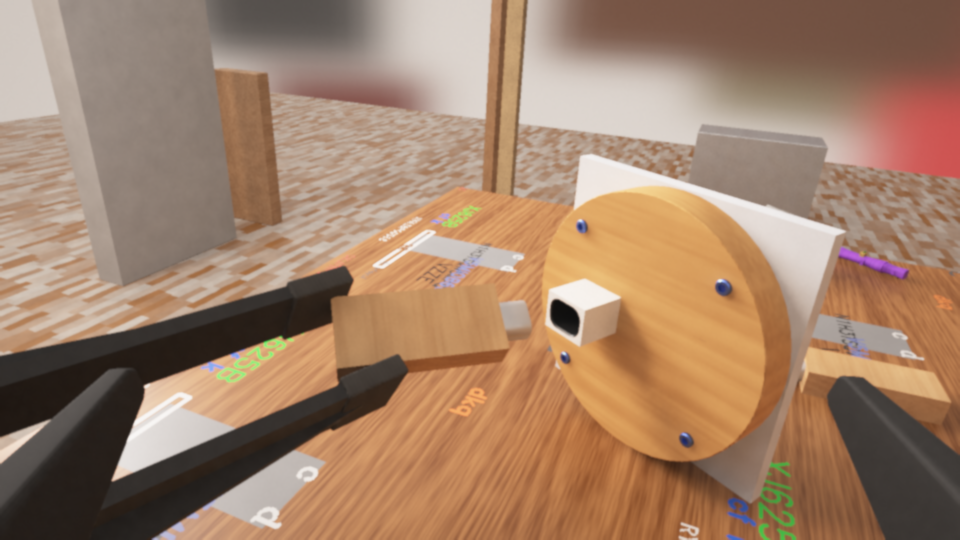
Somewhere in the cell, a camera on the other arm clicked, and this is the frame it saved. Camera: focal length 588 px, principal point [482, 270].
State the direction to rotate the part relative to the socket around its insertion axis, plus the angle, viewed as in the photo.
counterclockwise, 35°
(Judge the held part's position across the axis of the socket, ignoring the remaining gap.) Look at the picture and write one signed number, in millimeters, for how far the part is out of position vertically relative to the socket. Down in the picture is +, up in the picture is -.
-3.8 mm
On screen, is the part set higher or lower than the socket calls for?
higher
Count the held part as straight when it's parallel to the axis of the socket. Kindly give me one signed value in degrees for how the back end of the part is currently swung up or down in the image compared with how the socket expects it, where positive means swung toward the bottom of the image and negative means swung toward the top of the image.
-12°
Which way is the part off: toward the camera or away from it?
Toward the camera, 2.3 mm.
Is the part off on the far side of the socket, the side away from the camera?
No
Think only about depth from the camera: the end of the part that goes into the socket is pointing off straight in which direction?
Toward the camera
